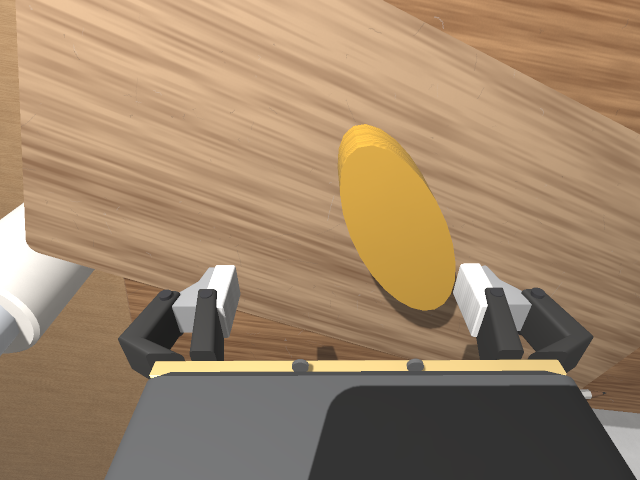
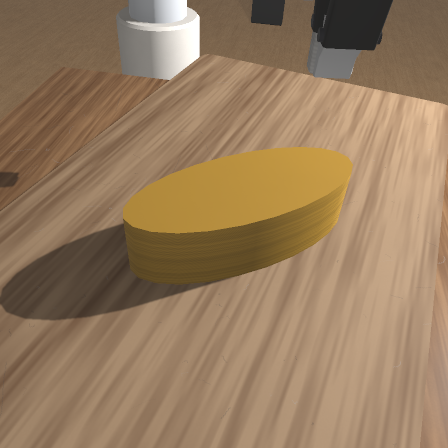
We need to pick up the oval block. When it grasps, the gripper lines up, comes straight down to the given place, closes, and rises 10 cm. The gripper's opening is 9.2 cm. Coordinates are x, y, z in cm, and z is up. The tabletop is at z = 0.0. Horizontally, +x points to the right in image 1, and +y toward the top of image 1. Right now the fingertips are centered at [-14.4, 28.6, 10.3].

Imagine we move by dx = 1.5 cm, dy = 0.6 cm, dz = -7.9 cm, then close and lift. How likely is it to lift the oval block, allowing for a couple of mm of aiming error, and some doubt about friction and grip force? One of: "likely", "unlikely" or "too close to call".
too close to call

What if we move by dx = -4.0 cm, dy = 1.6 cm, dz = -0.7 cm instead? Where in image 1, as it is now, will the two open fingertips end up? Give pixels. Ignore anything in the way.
[140, 240] and [362, 238]

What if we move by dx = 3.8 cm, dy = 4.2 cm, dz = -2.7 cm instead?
[328, 162] and [549, 160]

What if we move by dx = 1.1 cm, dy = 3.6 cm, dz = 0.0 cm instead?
[255, 205] and [506, 203]

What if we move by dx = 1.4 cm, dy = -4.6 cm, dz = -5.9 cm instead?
[287, 273] and [434, 272]
